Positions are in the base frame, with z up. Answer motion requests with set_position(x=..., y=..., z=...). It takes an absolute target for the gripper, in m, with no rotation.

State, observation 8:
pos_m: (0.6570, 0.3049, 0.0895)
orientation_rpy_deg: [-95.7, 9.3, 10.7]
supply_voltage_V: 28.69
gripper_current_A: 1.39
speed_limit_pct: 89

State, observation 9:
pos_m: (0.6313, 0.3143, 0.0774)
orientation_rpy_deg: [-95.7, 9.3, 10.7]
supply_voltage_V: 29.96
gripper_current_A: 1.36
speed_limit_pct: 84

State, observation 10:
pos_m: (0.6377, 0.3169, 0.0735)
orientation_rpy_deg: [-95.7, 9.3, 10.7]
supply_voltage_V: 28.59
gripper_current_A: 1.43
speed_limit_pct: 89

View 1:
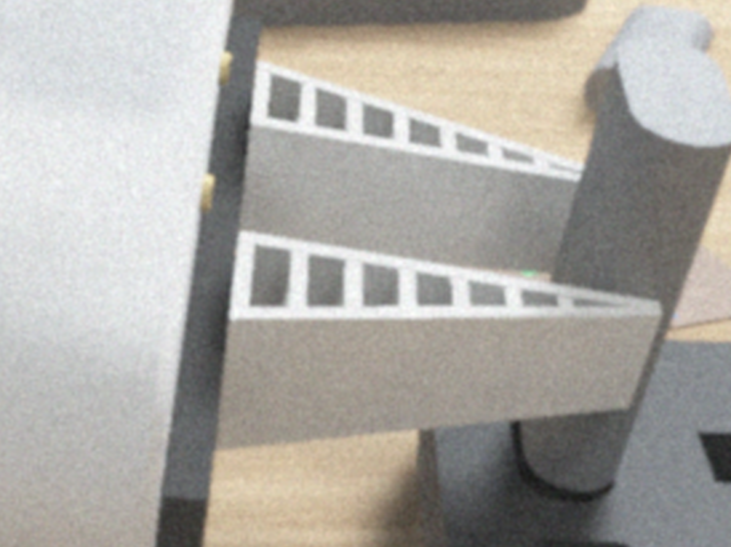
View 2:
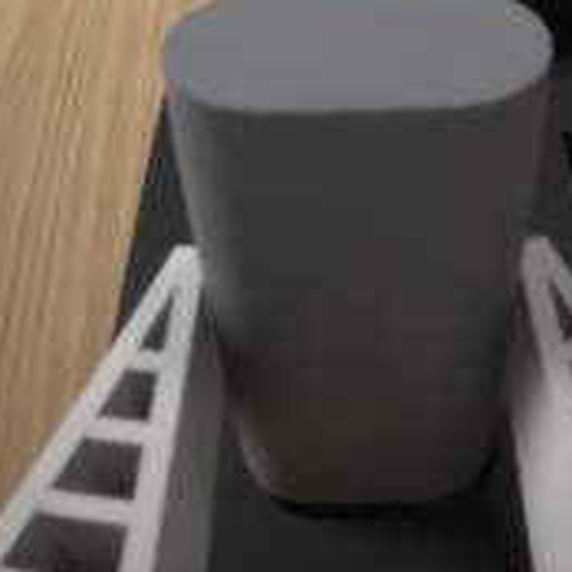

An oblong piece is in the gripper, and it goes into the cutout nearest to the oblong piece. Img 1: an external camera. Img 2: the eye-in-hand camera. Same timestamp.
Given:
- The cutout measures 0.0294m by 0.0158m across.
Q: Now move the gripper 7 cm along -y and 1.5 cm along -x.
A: set_position(x=0.6227, y=0.2469, z=0.0735)
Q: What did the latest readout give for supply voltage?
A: 28.59 V
